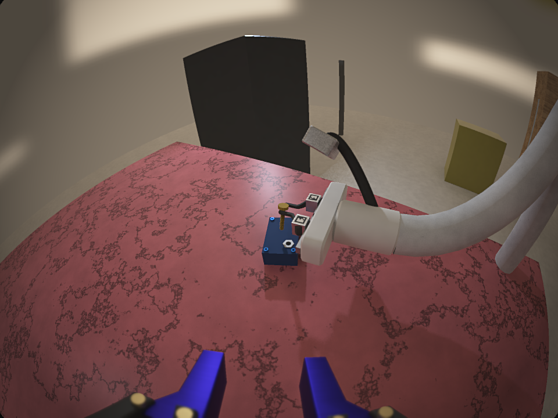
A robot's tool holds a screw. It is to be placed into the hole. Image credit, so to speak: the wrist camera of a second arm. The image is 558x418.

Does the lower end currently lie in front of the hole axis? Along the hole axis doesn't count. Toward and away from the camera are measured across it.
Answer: no
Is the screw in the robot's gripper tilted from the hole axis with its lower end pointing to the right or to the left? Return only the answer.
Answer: left
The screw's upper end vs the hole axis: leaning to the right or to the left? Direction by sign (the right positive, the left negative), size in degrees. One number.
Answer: 8
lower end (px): [281, 229]
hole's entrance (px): [288, 243]
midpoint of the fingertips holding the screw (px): [281, 207]
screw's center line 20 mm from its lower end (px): [282, 217]
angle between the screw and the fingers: 86 deg
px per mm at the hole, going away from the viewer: 0.5
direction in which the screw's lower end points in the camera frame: [-0.05, 0.86, 0.50]
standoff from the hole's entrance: 10.7 mm
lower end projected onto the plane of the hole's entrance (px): [282, 234]
